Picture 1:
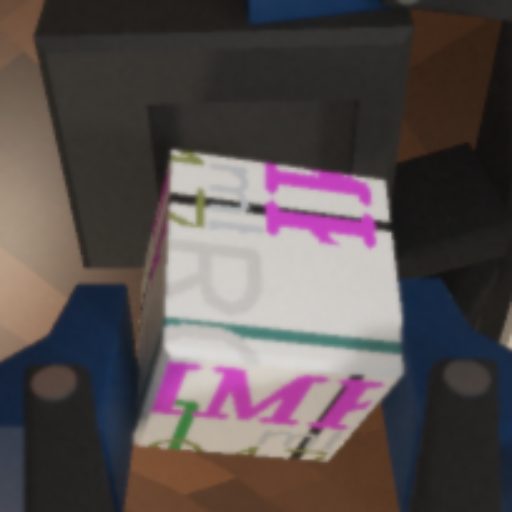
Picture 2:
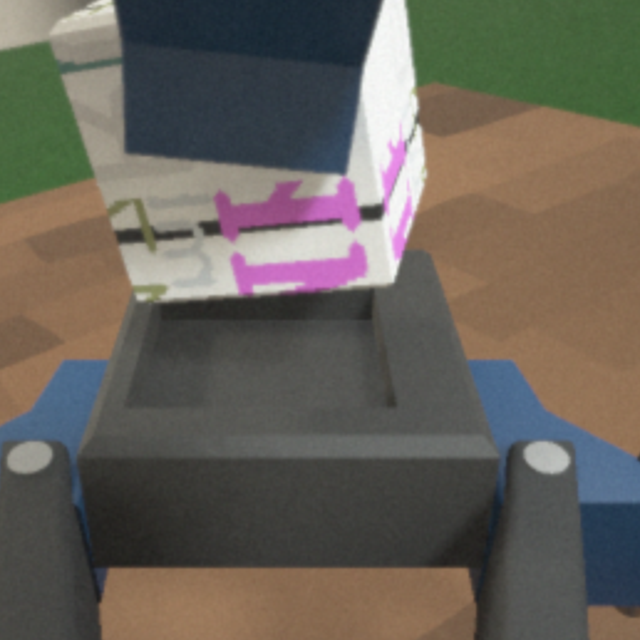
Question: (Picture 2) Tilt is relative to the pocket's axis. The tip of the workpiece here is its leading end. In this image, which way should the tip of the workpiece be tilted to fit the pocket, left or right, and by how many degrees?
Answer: Left, 12 degrees
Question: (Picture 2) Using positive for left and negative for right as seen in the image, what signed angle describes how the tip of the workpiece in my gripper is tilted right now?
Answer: -12°
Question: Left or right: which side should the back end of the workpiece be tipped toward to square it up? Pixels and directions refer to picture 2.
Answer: Right
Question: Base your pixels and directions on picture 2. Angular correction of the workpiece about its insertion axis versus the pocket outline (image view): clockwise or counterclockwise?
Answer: counterclockwise
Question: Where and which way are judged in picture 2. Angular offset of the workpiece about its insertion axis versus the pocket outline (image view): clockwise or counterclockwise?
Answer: clockwise
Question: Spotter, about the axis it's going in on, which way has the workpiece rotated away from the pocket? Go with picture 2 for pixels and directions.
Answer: Clockwise
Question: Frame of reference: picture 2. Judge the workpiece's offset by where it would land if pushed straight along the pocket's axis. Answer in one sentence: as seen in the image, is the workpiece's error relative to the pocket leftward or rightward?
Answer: Its error is rightward.
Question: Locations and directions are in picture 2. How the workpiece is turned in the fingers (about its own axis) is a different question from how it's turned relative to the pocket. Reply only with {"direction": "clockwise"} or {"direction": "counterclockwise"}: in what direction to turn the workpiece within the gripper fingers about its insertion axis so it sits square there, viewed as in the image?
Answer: {"direction": "counterclockwise"}
